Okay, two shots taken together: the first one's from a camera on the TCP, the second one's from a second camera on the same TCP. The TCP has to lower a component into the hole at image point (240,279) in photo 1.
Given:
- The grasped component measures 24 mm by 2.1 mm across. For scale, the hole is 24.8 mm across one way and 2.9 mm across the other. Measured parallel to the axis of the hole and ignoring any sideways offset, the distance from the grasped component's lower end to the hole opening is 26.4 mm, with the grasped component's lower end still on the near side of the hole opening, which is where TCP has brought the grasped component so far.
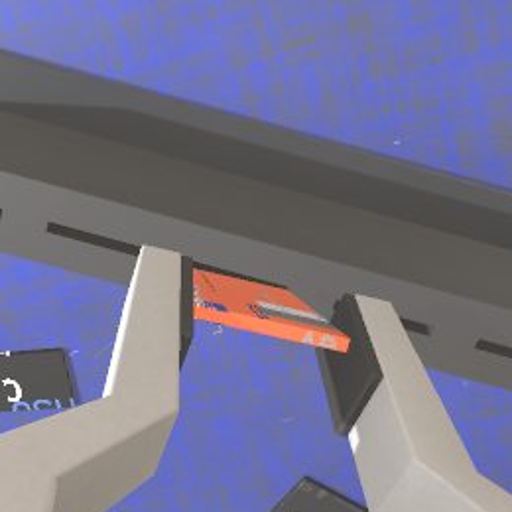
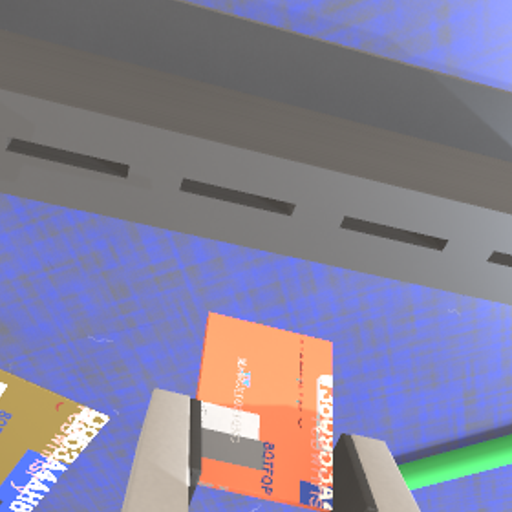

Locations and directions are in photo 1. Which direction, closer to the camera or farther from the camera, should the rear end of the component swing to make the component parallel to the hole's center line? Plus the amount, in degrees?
18 degrees farther
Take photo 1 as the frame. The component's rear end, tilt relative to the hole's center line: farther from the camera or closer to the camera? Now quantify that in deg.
18 degrees closer
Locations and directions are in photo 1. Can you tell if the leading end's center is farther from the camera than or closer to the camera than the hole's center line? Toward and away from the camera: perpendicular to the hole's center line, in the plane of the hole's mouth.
Closer
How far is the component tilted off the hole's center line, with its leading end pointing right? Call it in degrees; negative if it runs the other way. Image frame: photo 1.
-11
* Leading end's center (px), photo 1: [227, 281]
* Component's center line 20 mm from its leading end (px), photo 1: [250, 307]
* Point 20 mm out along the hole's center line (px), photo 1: [244, 327]
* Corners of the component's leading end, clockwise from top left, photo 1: [168, 262], [287, 289], [284, 300], [165, 273]
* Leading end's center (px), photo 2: [269, 329]
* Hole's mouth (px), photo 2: [238, 197]
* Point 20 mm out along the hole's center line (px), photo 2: [248, 245]
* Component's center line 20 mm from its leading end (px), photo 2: [263, 426]
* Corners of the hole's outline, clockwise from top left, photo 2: [182, 177], [296, 204], [291, 216], [179, 190]
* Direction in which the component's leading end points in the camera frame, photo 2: [0.15, -0.82, 0.55]
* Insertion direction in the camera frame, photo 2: [0.00, -0.61, 0.79]
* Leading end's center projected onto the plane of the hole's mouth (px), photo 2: [253, 256]
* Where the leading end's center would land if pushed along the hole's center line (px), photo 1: [224, 223]
